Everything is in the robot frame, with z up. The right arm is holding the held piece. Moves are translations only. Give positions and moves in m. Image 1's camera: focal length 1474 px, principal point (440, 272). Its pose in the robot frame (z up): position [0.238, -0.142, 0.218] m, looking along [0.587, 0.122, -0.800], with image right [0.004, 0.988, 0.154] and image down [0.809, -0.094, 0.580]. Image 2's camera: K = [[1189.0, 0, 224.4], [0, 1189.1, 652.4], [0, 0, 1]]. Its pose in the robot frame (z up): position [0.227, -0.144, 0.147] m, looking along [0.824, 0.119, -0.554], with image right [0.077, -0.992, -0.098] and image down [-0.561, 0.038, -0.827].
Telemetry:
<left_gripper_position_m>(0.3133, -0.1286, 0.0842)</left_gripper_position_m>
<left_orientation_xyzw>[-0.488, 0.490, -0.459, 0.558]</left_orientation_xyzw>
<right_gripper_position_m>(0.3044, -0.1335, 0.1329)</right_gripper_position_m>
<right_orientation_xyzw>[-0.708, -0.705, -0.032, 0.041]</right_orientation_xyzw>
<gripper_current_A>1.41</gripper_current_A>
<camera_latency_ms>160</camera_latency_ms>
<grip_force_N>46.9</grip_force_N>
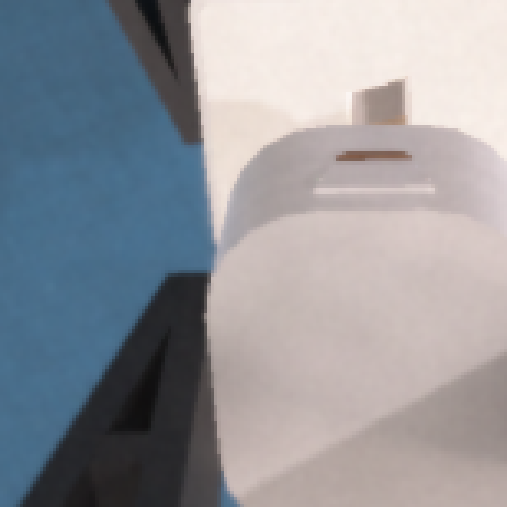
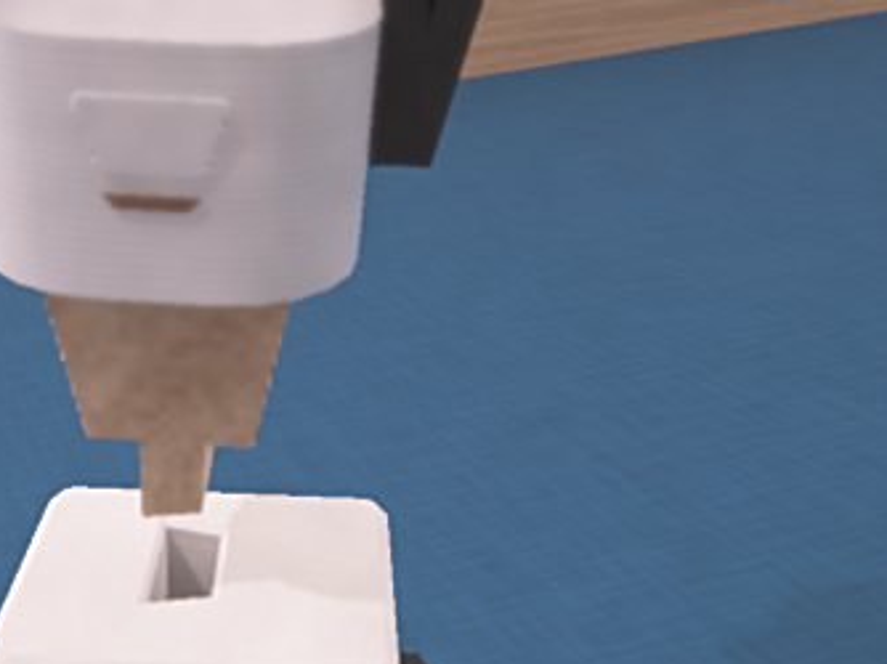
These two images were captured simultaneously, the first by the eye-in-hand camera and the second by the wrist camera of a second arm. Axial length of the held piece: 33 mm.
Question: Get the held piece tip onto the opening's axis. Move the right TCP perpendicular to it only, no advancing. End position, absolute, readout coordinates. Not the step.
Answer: (0.3059, -0.1337, 0.1329)
